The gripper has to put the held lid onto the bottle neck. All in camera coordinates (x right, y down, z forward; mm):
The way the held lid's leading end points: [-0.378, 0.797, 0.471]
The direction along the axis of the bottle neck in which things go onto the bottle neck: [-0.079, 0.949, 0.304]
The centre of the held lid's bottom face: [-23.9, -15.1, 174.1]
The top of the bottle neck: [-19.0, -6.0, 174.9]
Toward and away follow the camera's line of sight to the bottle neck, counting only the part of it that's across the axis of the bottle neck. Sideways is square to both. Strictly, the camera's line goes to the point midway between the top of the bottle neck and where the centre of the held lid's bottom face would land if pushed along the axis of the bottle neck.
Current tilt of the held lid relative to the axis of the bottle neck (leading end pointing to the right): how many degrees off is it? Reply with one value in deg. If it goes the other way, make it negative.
-16.4

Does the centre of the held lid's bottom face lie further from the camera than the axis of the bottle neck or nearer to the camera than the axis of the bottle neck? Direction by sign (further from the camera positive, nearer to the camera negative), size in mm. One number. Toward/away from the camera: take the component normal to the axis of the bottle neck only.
2.7

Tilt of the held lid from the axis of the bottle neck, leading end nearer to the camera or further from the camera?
further

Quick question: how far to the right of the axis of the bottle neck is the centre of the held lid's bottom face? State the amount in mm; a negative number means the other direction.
-5.3
